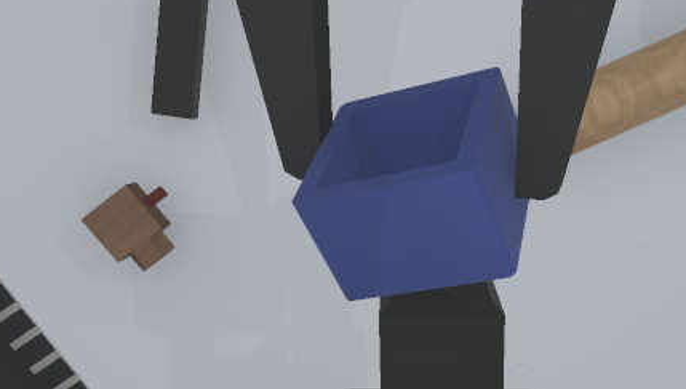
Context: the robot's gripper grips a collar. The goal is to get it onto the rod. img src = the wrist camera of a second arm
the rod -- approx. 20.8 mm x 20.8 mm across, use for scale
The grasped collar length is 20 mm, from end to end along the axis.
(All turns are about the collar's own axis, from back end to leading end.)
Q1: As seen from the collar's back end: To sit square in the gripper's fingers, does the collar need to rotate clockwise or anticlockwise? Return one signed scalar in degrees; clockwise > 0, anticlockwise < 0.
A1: 4

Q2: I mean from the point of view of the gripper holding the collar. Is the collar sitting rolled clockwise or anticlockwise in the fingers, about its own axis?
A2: anticlockwise
